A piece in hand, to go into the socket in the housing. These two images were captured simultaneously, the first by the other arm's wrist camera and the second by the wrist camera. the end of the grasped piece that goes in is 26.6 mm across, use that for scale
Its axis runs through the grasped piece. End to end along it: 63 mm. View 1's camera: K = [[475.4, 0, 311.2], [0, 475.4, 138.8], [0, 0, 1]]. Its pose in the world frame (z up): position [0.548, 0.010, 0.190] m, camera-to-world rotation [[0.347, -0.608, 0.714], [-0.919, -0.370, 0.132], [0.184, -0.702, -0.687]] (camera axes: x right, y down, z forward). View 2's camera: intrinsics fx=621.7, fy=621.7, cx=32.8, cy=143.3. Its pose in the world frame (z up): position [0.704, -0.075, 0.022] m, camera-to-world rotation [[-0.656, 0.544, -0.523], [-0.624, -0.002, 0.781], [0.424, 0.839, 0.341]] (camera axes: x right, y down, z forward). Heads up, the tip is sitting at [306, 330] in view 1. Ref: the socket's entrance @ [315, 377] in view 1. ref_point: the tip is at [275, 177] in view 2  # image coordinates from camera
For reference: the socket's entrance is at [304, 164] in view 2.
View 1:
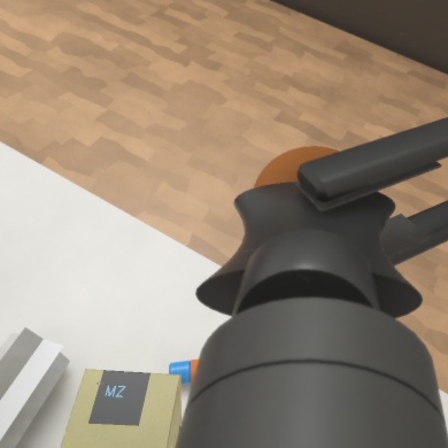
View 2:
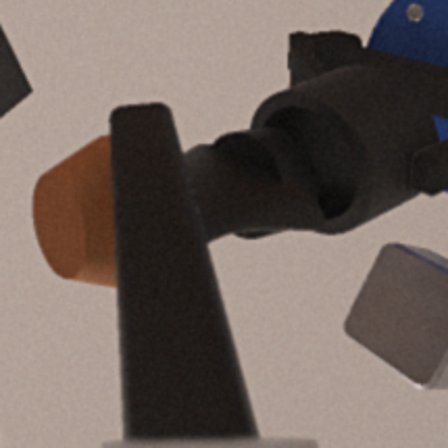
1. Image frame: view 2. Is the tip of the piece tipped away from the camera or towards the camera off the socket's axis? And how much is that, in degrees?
7° away
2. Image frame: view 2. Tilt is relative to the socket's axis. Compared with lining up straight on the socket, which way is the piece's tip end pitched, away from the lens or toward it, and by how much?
Away from the lens, 7°
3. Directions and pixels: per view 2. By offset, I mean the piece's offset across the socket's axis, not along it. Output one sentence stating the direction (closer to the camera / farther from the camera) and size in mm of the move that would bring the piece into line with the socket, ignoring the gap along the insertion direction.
Move it 3 mm closer to the camera.
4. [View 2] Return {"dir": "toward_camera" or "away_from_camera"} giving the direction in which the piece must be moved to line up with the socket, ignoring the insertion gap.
{"dir": "toward_camera"}
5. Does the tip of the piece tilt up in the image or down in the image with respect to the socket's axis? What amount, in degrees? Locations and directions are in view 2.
9° down
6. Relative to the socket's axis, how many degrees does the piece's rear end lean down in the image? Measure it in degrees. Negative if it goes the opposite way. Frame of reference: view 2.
-9
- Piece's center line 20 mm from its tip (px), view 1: [310, 265]
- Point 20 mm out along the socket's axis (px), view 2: [244, 190]
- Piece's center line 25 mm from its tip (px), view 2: [199, 194]
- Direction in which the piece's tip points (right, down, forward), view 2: [0.89, -0.13, 0.44]
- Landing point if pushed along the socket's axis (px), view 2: [297, 168]
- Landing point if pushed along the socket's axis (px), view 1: [303, 369]
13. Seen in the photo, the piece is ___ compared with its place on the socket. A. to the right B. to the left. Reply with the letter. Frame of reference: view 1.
B
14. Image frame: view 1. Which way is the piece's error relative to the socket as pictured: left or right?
Left
